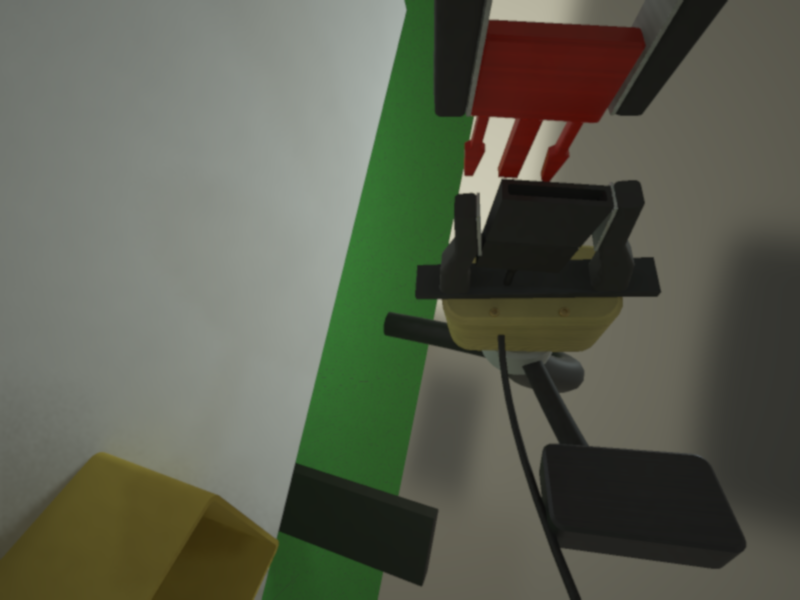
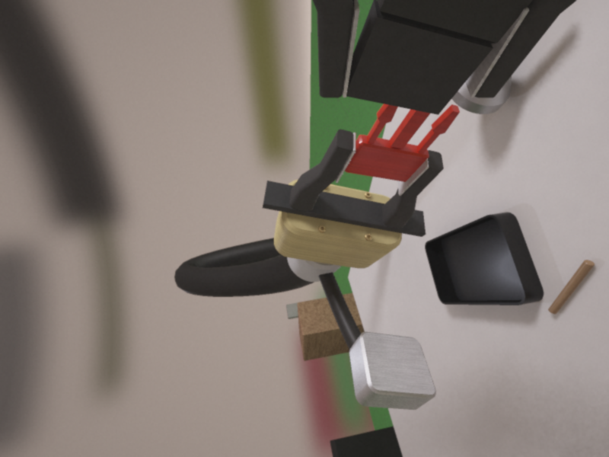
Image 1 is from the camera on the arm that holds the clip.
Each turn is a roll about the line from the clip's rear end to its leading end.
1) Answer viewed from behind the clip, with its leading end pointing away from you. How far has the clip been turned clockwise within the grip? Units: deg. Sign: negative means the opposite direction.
+4.1
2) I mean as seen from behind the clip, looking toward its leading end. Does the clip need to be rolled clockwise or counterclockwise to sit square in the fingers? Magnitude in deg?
4.1° counterclockwise
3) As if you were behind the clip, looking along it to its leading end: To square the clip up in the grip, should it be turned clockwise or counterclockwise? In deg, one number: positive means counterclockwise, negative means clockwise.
+4.1
